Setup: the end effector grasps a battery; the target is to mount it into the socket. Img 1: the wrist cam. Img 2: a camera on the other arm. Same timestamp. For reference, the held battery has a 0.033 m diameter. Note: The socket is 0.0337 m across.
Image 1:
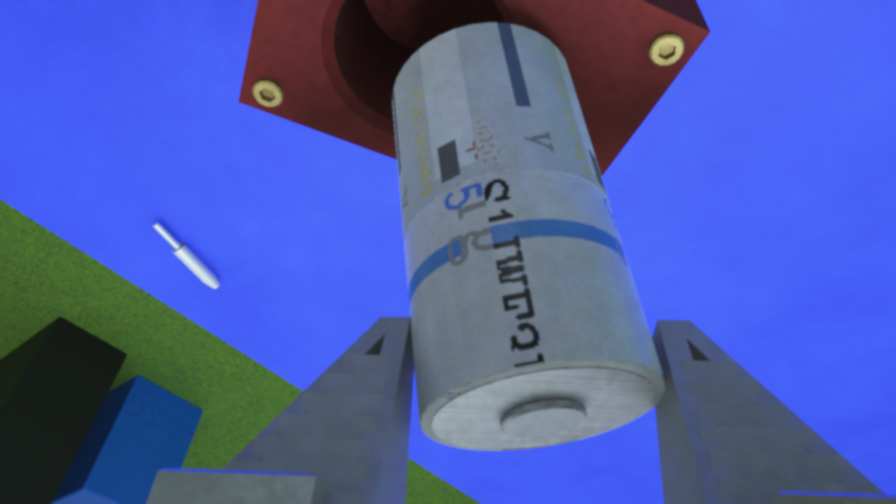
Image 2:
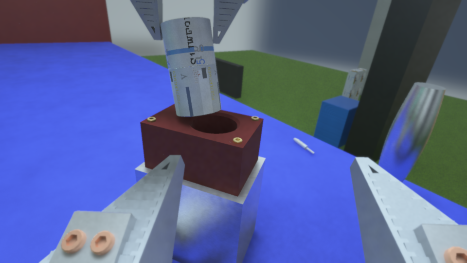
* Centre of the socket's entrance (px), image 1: [420, 58]
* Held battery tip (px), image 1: [481, 96]
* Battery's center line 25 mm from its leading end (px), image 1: [501, 202]
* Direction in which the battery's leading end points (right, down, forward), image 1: [-0.11, -0.83, 0.55]
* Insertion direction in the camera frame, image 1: [0.07, -0.71, 0.70]
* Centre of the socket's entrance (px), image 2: [214, 121]
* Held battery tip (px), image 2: [199, 111]
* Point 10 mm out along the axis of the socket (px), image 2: [215, 109]
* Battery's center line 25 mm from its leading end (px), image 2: [194, 77]
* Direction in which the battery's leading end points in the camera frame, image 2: [0.11, 0.96, 0.27]
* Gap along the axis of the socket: 5.6 mm
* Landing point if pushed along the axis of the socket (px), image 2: [199, 118]
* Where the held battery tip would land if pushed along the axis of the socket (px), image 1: [482, 81]
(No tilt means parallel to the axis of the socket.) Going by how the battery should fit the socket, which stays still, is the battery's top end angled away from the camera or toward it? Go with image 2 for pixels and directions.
The top end is angled 12 degrees away from the camera.
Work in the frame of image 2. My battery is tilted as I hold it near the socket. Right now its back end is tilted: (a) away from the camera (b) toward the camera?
a
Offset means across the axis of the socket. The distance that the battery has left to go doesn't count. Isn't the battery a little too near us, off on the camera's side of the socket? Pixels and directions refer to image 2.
No
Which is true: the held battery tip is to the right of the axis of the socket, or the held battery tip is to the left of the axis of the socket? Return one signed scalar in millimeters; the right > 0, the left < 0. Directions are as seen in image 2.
-11.4
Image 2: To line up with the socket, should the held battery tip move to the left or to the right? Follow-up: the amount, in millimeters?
Right, 11.4 mm
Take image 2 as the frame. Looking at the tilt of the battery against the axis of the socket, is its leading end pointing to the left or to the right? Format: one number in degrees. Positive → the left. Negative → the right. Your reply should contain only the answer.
-9
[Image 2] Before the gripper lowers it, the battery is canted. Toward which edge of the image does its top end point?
Left
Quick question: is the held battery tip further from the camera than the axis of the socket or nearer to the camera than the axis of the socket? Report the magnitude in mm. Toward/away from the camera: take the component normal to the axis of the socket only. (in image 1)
Further, 3.0 mm
